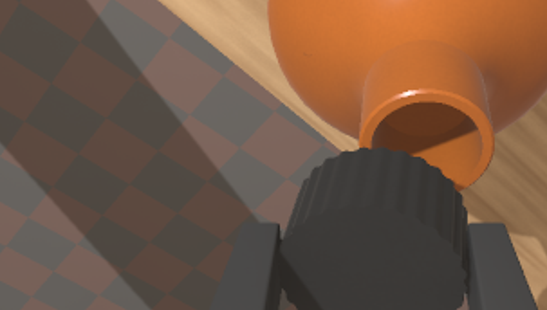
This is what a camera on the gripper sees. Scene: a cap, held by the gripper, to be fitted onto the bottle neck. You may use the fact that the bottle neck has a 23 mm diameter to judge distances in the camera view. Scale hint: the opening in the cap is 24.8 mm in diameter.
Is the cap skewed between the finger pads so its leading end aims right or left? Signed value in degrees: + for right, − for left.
+7.1
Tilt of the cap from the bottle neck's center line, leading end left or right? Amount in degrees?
4.8° right
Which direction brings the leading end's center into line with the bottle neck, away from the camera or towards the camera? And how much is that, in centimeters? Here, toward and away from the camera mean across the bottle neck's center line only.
0.88 cm towards
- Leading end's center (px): (381,217)
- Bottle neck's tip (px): (426,148)
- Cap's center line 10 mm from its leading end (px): (373,260)
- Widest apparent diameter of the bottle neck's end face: 131 px
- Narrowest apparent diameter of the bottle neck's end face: 105 px
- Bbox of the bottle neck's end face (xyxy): [361, 93, 491, 198]
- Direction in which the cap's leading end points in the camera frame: [0.12, -0.52, 0.84]
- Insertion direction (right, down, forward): [0.04, -0.54, 0.84]
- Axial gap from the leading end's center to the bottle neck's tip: 0.76 cm
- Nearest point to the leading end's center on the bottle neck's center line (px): (427,176)
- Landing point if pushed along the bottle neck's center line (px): (382,188)
